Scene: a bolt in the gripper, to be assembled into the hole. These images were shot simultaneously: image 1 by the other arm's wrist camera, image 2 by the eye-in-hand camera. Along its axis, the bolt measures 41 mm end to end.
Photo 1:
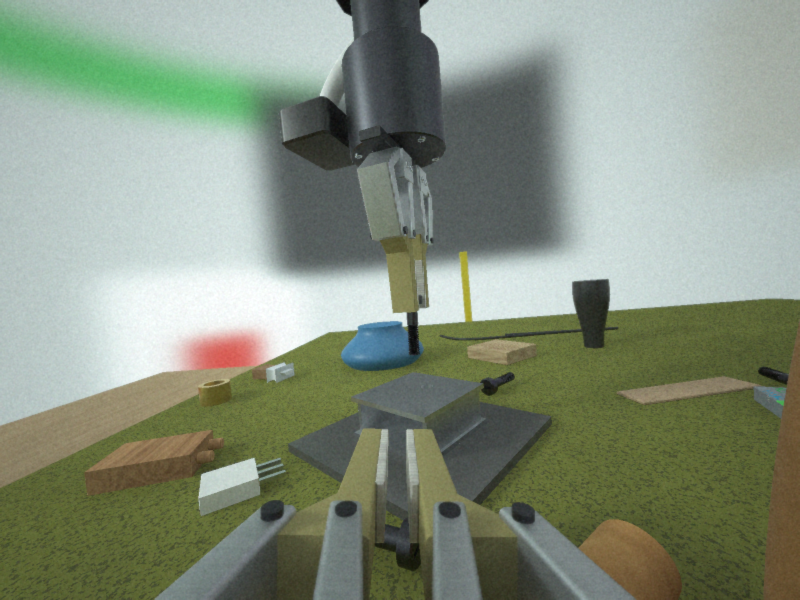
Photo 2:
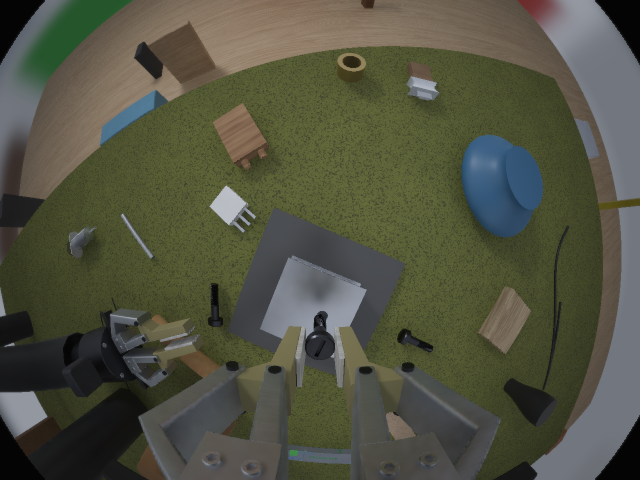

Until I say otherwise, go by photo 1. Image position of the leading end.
(414, 354)

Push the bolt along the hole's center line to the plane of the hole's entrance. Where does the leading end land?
(417, 387)

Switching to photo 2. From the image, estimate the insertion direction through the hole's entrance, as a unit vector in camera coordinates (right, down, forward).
[0.00, 0.00, 1.00]

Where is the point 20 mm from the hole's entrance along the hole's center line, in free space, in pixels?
(322, 325)

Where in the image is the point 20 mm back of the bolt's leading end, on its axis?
(319, 331)

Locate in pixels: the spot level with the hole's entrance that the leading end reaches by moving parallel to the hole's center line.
(319, 308)

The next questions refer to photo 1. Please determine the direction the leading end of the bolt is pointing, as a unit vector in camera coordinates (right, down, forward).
[0.06, 1.00, 0.06]

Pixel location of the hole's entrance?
(426, 386)

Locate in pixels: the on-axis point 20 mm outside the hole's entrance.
(423, 357)

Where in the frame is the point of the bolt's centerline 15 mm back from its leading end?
(413, 332)

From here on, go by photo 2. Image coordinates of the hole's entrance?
(322, 316)

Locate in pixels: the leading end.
(319, 318)

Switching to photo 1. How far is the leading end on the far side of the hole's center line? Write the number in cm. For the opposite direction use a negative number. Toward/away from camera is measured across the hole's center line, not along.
0.0

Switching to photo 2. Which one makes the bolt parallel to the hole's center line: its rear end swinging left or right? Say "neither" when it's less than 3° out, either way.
neither

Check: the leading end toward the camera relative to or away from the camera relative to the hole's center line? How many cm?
Toward, 0.6 cm

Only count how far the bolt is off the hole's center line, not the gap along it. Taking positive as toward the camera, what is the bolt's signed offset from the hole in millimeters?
+6 mm
